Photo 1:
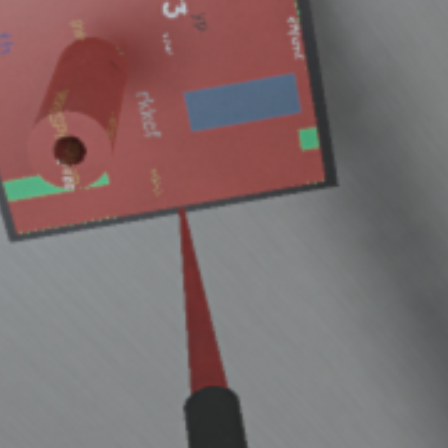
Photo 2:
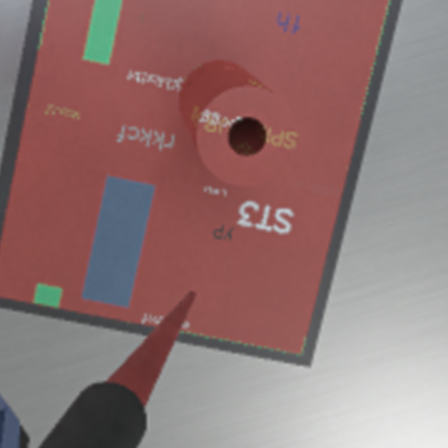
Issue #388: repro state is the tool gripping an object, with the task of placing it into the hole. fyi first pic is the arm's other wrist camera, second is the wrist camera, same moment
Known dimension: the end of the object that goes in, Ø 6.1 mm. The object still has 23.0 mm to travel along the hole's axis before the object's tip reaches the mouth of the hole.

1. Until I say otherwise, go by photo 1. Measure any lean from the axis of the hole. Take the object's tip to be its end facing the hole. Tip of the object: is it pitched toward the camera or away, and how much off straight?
Toward, 13°
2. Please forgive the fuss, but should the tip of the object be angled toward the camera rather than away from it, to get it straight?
No
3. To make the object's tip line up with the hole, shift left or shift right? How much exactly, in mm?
Left, 22.7 mm
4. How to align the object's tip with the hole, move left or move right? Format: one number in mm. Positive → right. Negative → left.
-22.7
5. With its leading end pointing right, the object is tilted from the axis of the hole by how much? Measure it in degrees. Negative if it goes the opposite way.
-9
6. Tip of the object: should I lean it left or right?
Right.
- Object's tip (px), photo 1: (181, 209)
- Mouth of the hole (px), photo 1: (69, 150)
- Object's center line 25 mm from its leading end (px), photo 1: (196, 305)
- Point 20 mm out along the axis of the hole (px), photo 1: (57, 193)
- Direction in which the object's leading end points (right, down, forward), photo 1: [-0.15, -0.61, 0.78]
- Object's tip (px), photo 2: (192, 294)
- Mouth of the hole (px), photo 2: (247, 136)
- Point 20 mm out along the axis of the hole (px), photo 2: (263, 157)
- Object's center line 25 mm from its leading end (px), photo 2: (153, 351)
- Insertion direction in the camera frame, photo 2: [-0.04, -0.18, 0.98]
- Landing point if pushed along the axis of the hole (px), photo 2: (182, 255)
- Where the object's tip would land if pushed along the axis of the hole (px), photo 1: (184, 160)
